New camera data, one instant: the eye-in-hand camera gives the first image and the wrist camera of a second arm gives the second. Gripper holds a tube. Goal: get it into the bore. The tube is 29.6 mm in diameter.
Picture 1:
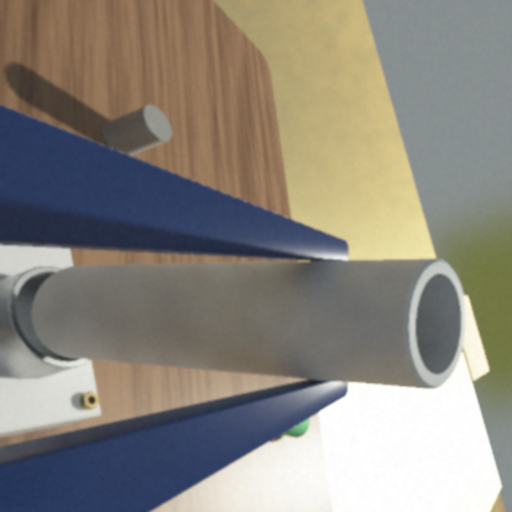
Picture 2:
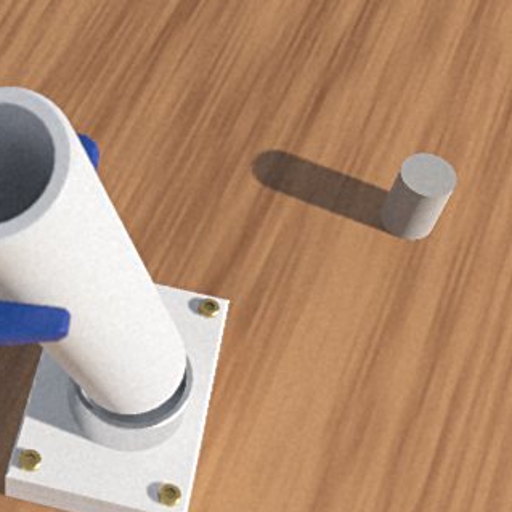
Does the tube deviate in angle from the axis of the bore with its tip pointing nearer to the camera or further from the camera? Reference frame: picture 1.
further

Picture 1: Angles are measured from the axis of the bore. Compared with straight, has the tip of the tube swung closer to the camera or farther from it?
farther

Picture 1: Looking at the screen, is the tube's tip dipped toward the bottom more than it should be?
No

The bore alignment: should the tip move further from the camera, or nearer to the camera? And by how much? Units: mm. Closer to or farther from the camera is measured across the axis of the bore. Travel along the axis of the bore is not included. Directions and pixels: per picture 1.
1.3 mm further

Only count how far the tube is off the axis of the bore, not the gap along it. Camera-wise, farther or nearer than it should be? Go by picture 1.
Nearer
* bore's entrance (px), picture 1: [61, 316]
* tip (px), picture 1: [82, 311]
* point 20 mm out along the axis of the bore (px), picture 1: [112, 298]
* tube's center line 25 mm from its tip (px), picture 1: [134, 313]
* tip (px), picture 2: [130, 360]
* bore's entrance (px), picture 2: [131, 373]
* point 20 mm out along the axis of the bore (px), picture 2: [139, 336]
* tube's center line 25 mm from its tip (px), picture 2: [112, 334]
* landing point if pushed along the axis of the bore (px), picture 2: [127, 376]
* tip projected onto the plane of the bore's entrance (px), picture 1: [59, 319]

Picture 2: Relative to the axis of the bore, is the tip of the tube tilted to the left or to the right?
right
